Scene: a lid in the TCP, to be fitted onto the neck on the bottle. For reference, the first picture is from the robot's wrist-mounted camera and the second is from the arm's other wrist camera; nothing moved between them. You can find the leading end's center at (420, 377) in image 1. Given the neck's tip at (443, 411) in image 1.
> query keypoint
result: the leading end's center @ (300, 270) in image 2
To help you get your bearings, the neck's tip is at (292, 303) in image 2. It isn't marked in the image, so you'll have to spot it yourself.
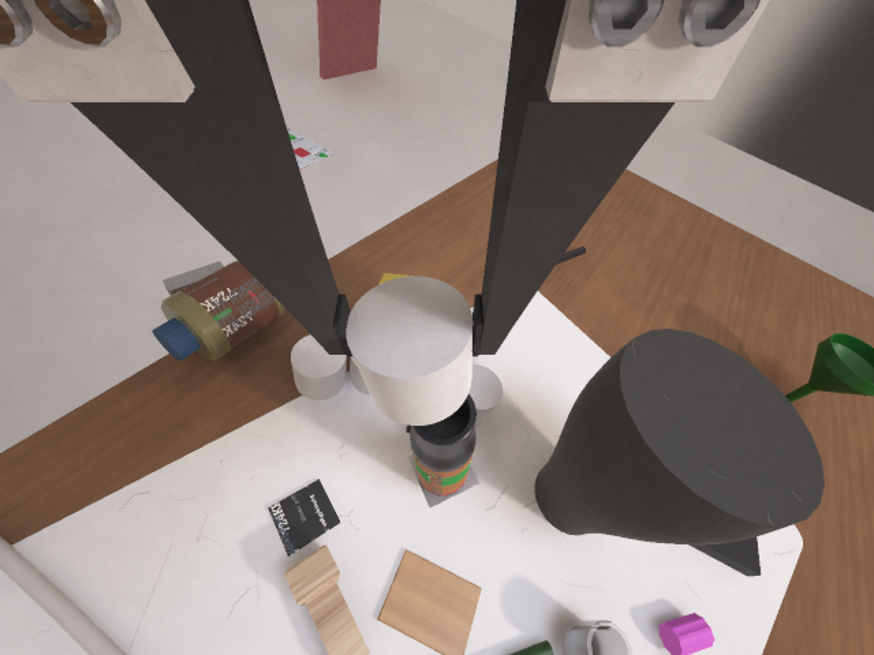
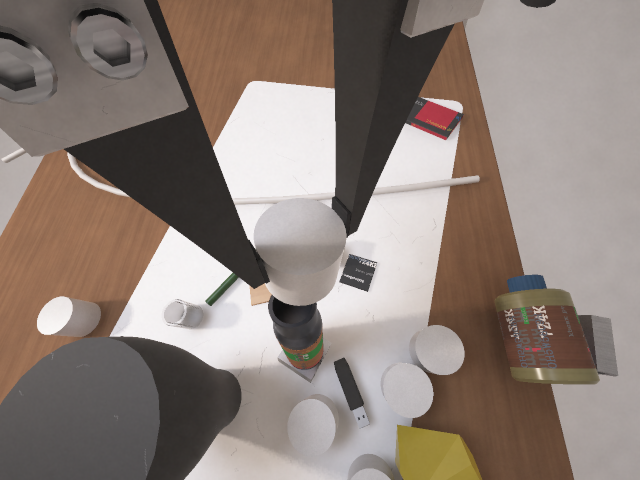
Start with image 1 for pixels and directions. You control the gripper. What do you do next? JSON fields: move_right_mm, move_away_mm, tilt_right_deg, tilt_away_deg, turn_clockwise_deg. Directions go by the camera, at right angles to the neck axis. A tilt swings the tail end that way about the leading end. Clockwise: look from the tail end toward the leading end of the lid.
{"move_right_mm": 7.1, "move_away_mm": -1.0, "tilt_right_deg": 3, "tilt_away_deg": -4, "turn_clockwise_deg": 0}
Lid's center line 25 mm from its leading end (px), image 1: (410, 329)
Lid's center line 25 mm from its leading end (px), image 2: (300, 238)
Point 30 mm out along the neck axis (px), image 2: (284, 276)
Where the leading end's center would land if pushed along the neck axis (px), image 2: (305, 297)
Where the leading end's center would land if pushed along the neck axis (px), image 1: (424, 410)
